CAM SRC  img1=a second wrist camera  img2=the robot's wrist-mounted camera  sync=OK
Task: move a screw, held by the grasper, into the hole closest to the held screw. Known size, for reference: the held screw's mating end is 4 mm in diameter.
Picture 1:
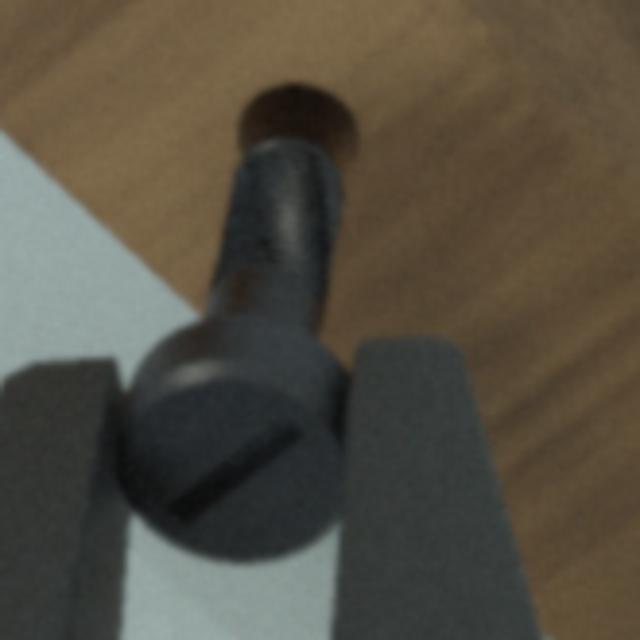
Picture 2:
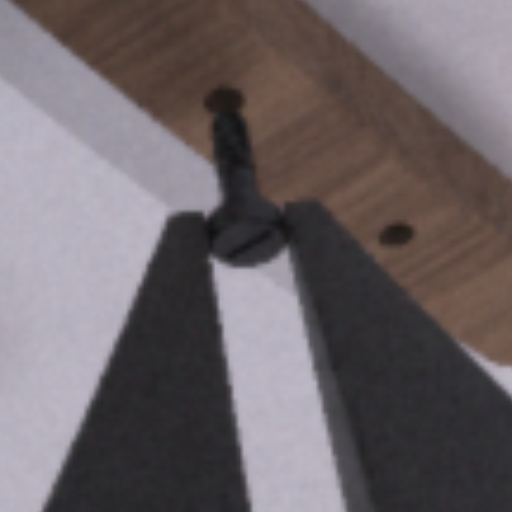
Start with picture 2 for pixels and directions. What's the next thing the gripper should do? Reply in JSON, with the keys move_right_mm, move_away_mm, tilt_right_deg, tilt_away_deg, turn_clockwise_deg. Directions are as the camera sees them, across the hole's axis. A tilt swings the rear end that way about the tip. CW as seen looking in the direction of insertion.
{"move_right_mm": 0.0, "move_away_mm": 0.0, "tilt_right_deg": 0, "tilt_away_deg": 0, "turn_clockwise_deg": 0}
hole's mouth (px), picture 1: [298, 137]
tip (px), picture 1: [289, 186]
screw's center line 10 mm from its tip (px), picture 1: [261, 331]
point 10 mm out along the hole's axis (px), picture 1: [273, 275]
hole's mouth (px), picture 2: [224, 101]
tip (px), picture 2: [228, 123]
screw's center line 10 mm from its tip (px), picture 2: [238, 186]
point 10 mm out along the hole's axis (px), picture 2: [234, 162]
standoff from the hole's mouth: 4 mm
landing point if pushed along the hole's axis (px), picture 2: [225, 101]
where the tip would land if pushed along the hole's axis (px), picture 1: [297, 137]
